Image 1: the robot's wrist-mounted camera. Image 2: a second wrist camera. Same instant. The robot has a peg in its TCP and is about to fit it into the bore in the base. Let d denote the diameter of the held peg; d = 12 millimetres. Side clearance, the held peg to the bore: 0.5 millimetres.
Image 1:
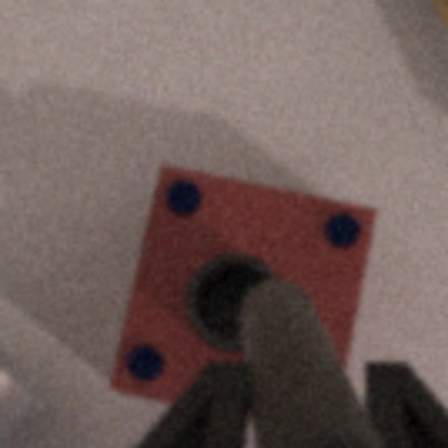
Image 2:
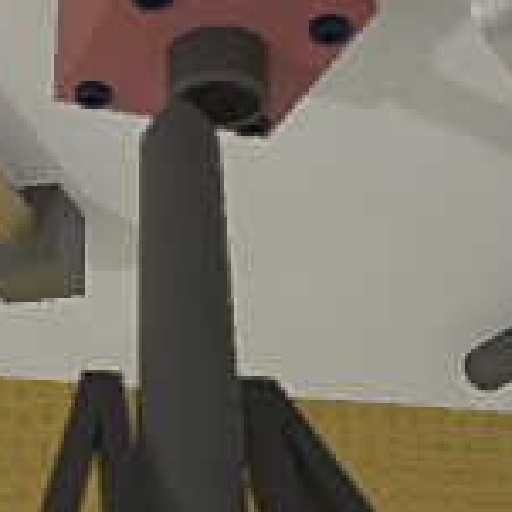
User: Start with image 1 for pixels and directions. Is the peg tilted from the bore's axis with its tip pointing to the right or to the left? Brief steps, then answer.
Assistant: Tip at x=275, y=307
50 mm back along its center line: x=300, y=393
If it were straight, that would be at x=275, y=251
The difference has a component of 25.1 px to the right
At about 8.5 px/mm, that's 25.1 / 8.5 = 3.0 mm
Its back end leans asin(3.0 / 50) = 3° that way, so its tip points to the left
Answer: left
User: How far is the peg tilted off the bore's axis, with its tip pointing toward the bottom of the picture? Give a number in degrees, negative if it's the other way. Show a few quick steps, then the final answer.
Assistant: Tip at x=275, y=307
50 mm back along its center line: x=300, y=393
If it were straight, that would be at x=275, y=251
The difference has a component of 138.4 px toward the bottom of the picture
At about 8.45 px/mm, that's 138.4 / 8.45 = 16.4 mm
Its back end leans asin(16.4 / 50) = 19° that way, so its tip points toward the top of the picture
Answer: -19
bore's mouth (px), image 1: x=234, y=300
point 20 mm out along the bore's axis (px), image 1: x=229, y=281
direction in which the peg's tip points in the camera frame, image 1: [-0.09, -0.16, 0.98]
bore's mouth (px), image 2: x=220, y=103
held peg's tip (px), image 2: x=178, y=114
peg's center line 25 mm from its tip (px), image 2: x=182, y=233
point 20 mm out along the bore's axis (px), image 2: x=227, y=221
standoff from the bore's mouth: 3.6 mm
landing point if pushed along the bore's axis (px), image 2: x=178, y=95
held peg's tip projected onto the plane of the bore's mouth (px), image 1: x=274, y=310
